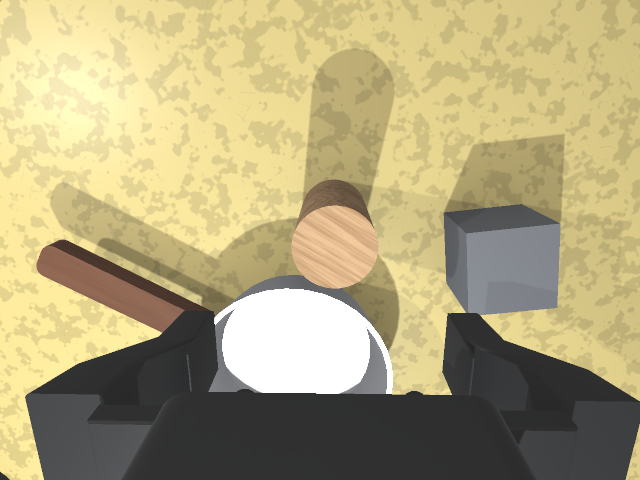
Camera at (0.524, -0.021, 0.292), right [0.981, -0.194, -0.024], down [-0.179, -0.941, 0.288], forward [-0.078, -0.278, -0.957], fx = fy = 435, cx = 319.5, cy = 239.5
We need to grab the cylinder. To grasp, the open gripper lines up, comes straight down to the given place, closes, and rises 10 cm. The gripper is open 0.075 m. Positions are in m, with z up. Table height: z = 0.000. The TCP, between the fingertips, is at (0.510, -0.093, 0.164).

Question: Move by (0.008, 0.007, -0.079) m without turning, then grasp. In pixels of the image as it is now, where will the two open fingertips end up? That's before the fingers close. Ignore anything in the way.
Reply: (267, 245) and (418, 246)

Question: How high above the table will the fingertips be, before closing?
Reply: 0.086 m

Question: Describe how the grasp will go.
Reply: The fingers miss it, and close on air.
